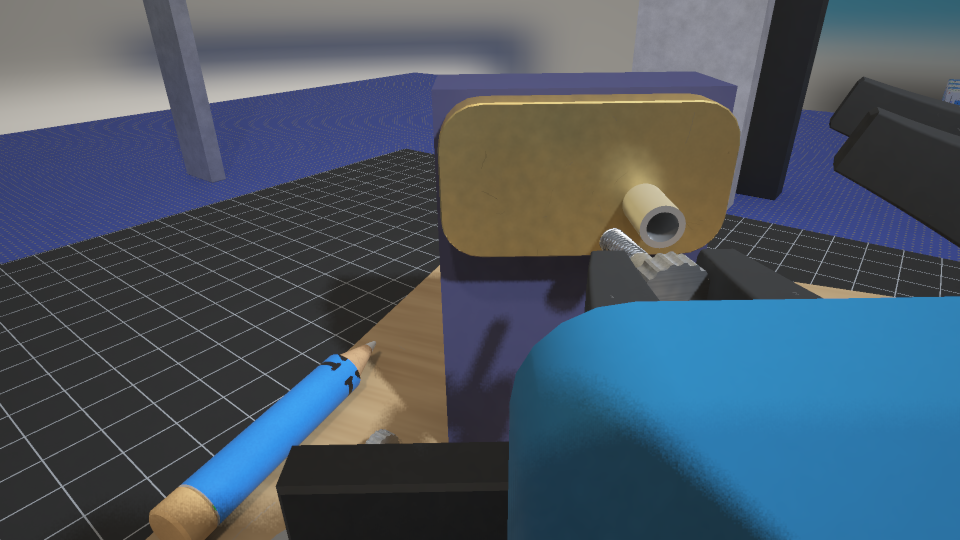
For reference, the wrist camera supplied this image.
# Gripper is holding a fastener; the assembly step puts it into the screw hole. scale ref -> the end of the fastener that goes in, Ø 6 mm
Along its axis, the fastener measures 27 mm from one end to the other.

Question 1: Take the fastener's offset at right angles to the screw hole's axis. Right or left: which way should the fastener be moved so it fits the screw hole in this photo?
right
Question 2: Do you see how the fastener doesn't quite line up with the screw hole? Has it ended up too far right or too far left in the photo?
It's ended up too far left.
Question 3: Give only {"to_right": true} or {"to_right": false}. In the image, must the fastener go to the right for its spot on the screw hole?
{"to_right": true}
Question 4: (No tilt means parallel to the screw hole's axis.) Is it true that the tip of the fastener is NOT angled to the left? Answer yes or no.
no
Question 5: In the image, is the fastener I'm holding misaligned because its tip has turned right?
No
